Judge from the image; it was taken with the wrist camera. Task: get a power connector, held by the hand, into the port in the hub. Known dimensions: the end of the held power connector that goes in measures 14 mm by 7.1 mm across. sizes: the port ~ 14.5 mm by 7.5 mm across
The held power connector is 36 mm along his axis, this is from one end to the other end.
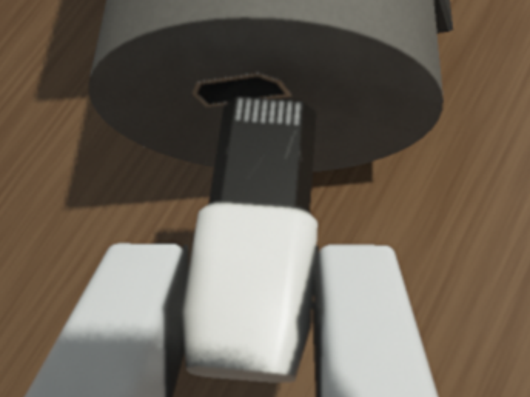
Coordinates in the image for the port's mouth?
(237, 89)
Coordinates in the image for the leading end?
(270, 109)
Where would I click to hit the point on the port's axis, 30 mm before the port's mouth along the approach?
(222, 278)
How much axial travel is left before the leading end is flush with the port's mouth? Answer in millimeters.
7 mm
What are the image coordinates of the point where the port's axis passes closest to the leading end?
(234, 129)
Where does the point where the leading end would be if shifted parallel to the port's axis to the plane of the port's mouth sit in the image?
(272, 68)
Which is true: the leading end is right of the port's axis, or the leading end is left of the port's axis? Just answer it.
Right
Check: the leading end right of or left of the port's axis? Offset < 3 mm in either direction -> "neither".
Right
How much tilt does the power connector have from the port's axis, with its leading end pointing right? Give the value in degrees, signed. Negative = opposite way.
3
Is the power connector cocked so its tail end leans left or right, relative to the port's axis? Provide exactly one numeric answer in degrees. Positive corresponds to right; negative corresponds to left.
-3
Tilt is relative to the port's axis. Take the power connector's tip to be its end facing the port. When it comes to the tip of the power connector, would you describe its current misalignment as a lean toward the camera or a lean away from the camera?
Away
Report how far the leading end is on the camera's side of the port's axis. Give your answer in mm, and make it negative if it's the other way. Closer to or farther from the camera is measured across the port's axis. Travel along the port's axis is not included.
8
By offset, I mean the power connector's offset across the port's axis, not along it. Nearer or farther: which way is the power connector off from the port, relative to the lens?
Nearer
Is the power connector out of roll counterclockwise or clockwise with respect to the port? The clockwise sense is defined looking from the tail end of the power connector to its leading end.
Clockwise
